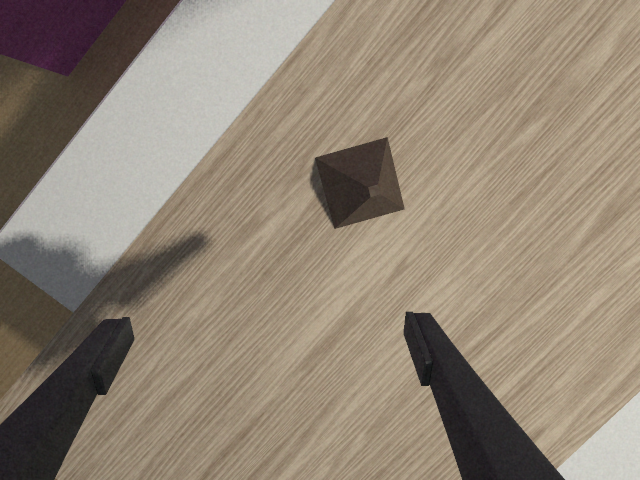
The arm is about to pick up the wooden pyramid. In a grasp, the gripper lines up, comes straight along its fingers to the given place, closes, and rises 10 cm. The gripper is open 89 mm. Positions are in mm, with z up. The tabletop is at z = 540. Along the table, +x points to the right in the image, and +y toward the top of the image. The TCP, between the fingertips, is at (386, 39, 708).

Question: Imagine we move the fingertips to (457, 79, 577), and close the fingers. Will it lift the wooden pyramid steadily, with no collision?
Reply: Yes.

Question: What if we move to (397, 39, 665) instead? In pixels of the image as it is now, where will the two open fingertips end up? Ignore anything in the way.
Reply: (197, 287) and (406, 284)

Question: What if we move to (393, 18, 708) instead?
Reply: (158, 385) and (421, 378)

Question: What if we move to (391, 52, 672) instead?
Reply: (175, 263) and (396, 259)

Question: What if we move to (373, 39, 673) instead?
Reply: (132, 294) and (353, 290)

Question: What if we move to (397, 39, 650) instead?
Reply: (203, 277) and (397, 274)

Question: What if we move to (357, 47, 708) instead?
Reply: (39, 305) and (318, 300)
